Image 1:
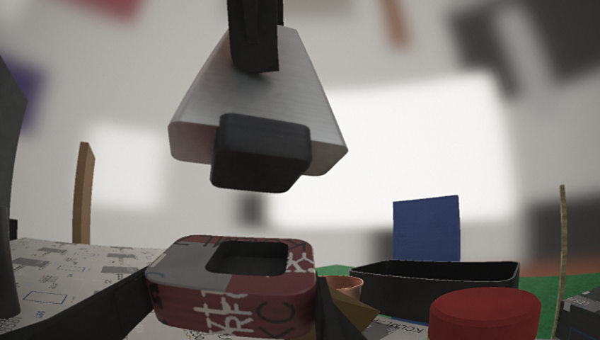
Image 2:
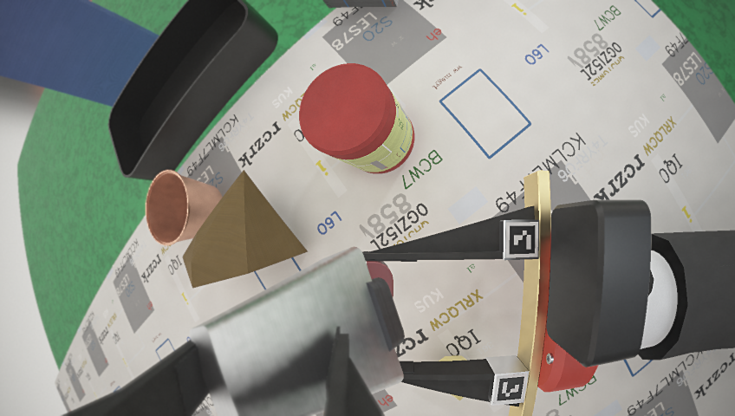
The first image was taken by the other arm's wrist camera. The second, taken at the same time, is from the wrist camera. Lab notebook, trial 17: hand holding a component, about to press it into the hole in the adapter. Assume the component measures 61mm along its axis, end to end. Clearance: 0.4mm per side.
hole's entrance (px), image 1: (249, 256)
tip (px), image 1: (256, 175)
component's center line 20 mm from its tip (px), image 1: (259, 113)
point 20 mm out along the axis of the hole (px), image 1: (246, 196)
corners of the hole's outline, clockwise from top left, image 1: (223, 239), (289, 242), (285, 276), (201, 271)
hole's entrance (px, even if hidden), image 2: (344, 309)
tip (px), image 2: (369, 315)
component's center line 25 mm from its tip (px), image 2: (321, 338)
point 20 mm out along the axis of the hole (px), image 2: (341, 322)
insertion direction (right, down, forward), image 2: [-0.01, 0.05, 1.00]
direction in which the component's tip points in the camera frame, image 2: [0.55, -0.01, 0.83]
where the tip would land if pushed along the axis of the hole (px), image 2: (368, 298)
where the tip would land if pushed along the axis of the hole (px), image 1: (260, 272)
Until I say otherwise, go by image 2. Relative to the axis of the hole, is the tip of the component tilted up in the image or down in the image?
up
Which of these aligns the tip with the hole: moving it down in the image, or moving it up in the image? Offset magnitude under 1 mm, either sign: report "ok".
down
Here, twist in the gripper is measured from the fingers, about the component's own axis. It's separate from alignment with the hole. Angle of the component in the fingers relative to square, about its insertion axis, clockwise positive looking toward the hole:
-22.4°
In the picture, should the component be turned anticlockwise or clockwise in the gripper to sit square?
clockwise
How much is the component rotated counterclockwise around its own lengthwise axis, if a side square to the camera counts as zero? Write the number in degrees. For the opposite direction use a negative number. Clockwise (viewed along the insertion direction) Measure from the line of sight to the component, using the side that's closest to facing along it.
-10.3
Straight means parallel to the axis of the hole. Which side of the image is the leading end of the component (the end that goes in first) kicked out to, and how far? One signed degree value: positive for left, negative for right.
-34.0°
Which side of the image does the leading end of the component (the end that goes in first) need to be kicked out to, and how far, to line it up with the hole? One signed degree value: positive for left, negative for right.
34.0°
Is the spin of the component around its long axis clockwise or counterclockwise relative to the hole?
counterclockwise
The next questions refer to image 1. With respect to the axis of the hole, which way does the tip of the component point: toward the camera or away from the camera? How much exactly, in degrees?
34.1° toward
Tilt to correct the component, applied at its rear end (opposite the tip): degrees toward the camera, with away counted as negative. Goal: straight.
34.1°
